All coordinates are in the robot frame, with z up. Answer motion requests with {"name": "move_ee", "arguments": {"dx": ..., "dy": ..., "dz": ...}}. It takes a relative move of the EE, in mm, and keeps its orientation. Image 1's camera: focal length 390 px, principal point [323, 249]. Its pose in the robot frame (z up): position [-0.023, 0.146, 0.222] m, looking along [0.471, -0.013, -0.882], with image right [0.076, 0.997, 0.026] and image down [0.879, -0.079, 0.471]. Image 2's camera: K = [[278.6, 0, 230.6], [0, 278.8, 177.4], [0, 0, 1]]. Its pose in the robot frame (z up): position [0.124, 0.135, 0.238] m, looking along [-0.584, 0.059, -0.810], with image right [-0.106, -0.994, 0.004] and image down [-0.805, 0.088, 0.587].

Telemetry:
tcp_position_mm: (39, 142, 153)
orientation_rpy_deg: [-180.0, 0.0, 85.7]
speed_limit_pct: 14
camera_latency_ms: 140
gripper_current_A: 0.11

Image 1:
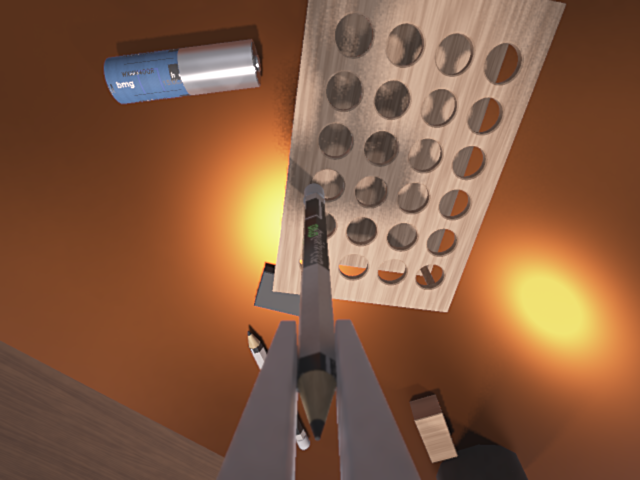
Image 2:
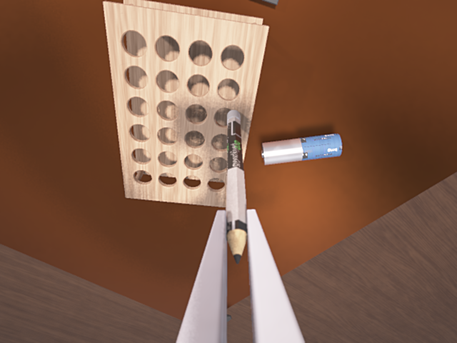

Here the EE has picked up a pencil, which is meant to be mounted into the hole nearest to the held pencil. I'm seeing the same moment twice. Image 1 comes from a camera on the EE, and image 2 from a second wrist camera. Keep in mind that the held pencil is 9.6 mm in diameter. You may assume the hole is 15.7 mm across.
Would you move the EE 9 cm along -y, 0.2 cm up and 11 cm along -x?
{"name": "move_ee", "arguments": {"dx": -110, "dy": -90, "dz": 2}}

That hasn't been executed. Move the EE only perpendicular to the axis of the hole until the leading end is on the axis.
{"name": "move_ee", "arguments": {"dx": -2, "dy": 7, "dz": 0}}
